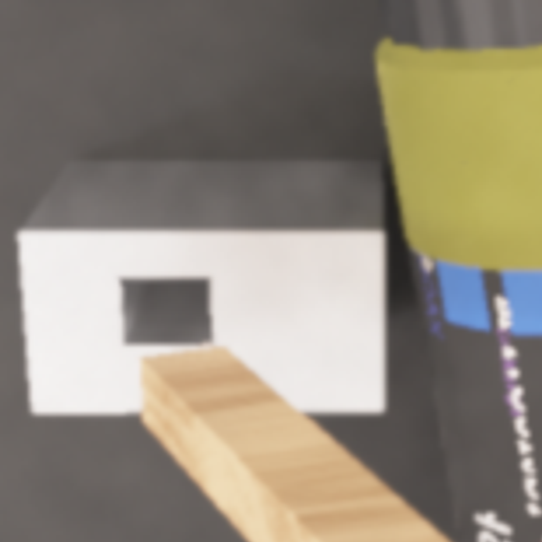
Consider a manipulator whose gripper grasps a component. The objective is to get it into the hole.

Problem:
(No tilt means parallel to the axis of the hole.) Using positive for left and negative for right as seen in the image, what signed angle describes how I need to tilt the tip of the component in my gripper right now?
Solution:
-20°
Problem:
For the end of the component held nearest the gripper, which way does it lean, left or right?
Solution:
right
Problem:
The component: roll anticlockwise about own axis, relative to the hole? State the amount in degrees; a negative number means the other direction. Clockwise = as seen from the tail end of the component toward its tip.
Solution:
1
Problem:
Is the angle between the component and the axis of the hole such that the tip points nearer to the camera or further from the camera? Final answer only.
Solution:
further
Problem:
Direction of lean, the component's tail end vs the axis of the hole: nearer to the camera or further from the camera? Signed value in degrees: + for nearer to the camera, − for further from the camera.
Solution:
9
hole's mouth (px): [166, 312]
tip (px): [183, 382]
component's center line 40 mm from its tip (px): [304, 502]
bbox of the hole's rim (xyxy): [119, 277, 213, 345]
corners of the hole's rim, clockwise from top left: [119, 278], [210, 277], [213, 345], [122, 345]
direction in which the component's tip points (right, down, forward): [-0.40, -0.32, 0.86]
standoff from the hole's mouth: 22.5 mm
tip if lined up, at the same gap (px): [146, 370]
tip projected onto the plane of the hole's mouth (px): [200, 322]
